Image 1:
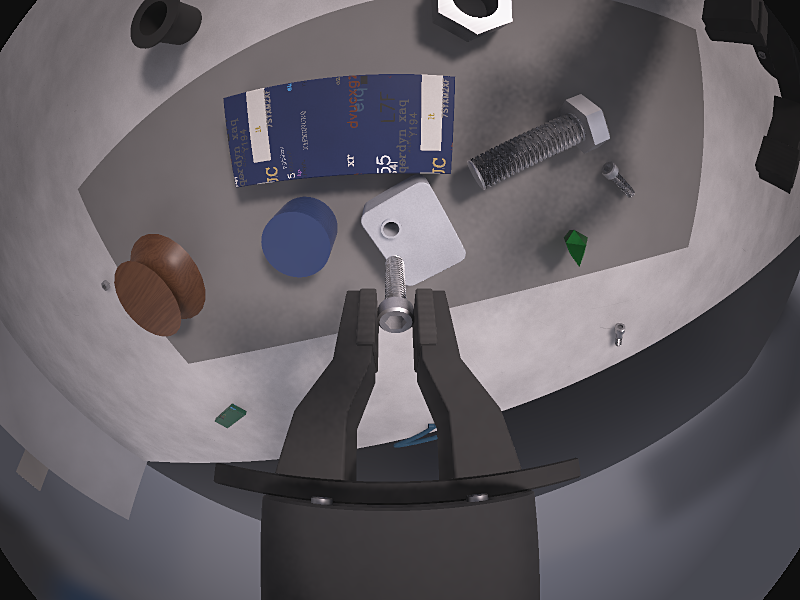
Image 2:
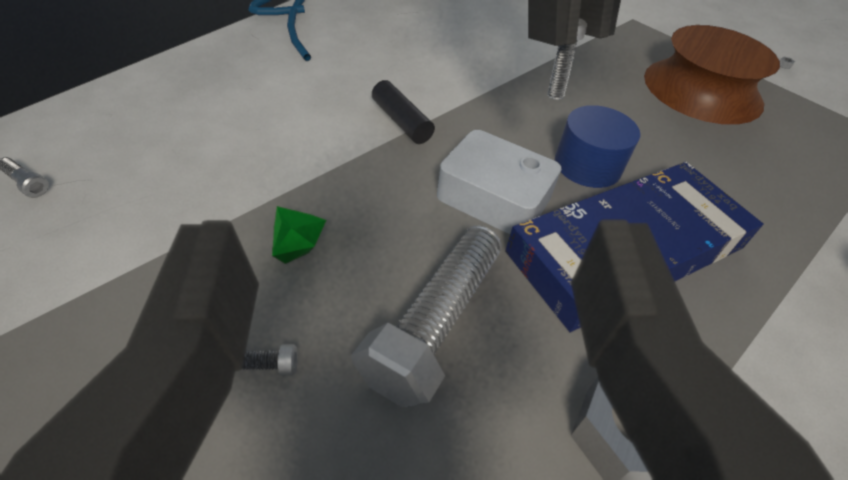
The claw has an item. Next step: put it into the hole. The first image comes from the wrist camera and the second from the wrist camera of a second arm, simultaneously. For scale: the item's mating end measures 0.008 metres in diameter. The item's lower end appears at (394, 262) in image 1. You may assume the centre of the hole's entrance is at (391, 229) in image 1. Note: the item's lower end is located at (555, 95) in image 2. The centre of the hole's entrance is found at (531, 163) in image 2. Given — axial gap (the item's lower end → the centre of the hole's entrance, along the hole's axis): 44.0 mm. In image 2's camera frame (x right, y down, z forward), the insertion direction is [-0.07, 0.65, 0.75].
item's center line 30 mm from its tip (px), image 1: (395, 313)

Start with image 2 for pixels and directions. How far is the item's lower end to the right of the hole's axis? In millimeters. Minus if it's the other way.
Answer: +2

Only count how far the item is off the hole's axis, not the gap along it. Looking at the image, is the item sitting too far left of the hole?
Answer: No
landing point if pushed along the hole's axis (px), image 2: (533, 167)
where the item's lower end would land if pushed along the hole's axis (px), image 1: (392, 223)

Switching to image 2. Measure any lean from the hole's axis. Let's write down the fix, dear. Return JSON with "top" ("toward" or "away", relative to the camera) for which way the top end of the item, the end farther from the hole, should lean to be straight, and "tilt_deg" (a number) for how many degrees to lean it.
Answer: {"top": "toward", "tilt_deg": 5}

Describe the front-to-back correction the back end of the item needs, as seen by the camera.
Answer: Leaning toward the camera
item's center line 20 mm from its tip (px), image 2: (565, 53)
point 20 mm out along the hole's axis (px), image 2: (540, 133)

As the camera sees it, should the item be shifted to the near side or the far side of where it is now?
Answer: the far side

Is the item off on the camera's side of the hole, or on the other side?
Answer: the camera's side
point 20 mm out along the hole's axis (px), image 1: (391, 244)
